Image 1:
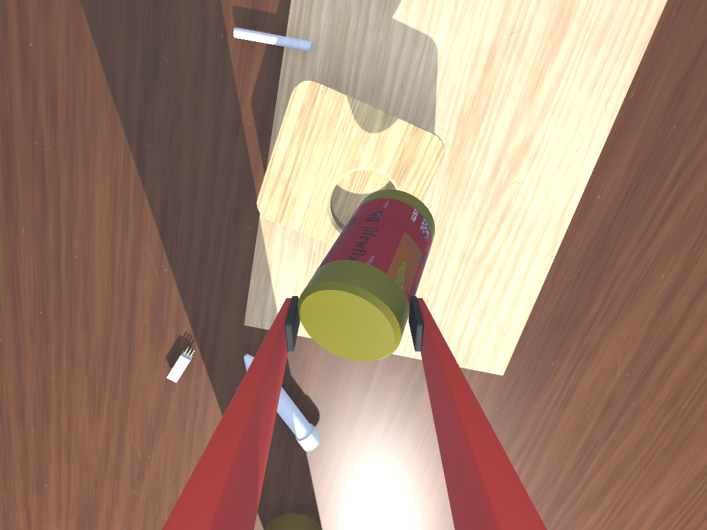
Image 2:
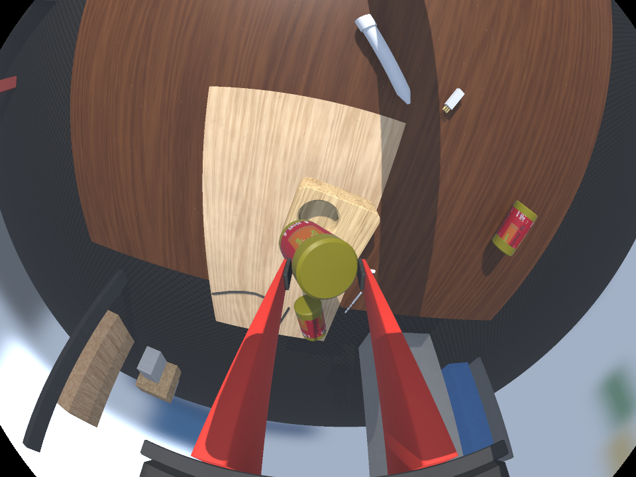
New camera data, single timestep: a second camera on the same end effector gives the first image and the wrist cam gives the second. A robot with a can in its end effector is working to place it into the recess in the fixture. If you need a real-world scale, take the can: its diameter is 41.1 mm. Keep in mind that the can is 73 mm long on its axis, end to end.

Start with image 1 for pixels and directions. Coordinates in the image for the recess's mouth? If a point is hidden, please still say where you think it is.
(364, 205)
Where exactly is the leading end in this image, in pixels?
(395, 224)
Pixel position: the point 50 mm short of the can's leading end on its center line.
(364, 287)
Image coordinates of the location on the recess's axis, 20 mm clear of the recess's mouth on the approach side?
(365, 213)
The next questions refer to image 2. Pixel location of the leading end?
(301, 241)
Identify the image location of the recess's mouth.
(318, 220)
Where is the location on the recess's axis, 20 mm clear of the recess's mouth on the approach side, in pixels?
(317, 229)
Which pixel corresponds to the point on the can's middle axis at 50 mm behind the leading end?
(318, 259)
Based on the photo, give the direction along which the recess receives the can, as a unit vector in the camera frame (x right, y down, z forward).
[0.00, -0.54, 0.84]
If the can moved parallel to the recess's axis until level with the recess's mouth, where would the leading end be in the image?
(304, 219)
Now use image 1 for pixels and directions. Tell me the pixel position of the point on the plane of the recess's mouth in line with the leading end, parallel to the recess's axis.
(388, 206)
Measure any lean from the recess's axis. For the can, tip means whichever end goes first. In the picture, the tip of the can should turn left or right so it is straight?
left
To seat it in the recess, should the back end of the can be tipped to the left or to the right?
right
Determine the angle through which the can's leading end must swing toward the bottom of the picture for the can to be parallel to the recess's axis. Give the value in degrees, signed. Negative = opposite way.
+17
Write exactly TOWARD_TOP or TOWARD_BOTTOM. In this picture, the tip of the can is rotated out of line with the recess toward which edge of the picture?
TOWARD_TOP
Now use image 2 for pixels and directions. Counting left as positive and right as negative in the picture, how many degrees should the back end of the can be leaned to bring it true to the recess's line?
17°
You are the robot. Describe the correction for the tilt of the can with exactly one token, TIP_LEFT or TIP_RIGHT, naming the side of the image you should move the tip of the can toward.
TIP_RIGHT
